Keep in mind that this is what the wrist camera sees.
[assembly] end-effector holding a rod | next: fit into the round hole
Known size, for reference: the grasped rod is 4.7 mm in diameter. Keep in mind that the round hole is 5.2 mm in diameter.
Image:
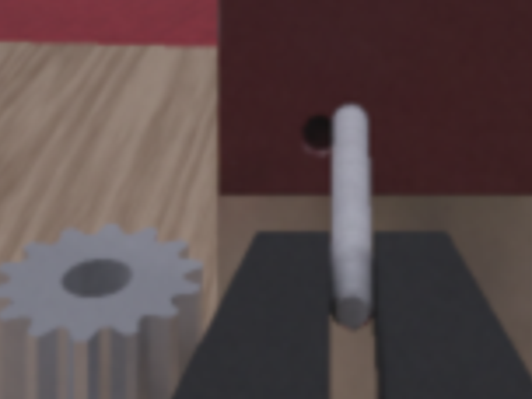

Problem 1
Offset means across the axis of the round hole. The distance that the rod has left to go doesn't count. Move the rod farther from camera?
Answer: Yes
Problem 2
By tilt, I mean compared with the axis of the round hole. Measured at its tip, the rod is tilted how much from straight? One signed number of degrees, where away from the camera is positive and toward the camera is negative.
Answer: -2°
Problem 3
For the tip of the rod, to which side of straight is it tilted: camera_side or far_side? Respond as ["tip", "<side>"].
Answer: ["tip", "camera_side"]
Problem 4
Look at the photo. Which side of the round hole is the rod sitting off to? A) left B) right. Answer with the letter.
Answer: B
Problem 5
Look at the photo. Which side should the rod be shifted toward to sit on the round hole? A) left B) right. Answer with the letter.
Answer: A
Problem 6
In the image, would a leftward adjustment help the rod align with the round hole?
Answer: Yes
